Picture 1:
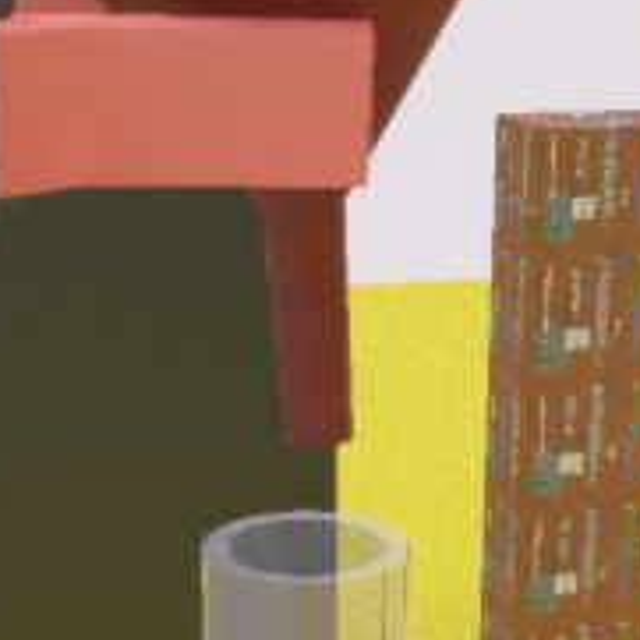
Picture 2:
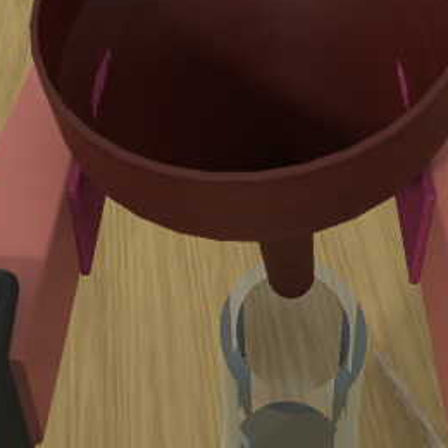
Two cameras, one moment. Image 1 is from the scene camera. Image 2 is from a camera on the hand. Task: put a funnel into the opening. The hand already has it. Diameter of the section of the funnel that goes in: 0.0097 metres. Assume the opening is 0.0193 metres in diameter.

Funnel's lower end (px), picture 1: (320, 440)
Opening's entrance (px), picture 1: (305, 546)
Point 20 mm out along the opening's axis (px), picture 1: (305, 385)
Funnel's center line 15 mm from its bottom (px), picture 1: (311, 314)
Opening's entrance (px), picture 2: (292, 328)
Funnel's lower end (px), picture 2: (290, 273)
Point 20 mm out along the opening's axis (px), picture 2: (294, 259)
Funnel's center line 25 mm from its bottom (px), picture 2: (278, 186)
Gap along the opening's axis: 0.013 m
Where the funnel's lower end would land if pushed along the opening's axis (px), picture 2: (290, 317)
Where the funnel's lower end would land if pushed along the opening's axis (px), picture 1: (320, 545)
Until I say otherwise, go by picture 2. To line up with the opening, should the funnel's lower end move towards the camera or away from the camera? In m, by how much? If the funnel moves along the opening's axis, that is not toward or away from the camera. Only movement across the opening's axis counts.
0.002 m towards
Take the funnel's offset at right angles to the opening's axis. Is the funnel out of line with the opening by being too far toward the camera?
No
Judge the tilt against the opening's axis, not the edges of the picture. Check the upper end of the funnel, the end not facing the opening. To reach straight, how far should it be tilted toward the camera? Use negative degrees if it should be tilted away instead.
-4.5°
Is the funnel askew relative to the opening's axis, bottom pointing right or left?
Right
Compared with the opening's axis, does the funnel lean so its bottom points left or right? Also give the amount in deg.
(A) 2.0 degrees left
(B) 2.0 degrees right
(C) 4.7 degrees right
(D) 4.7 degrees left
C
